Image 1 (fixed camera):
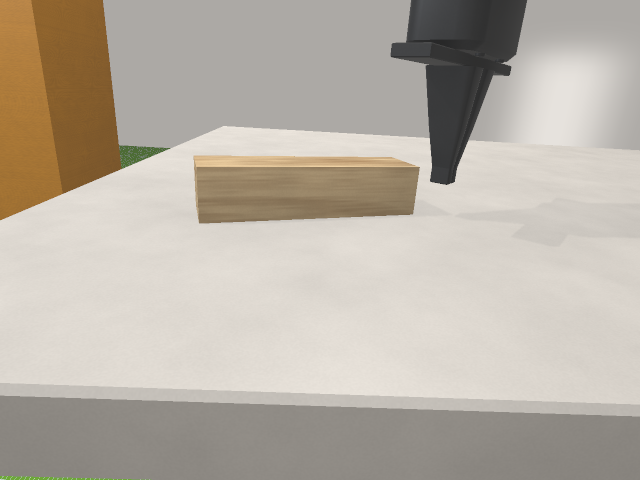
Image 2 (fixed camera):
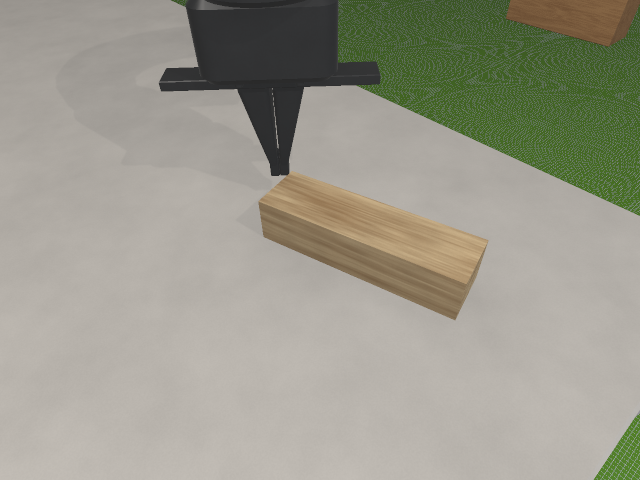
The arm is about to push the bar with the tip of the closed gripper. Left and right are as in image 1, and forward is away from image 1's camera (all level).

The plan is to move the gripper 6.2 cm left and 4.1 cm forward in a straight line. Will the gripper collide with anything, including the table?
Yes
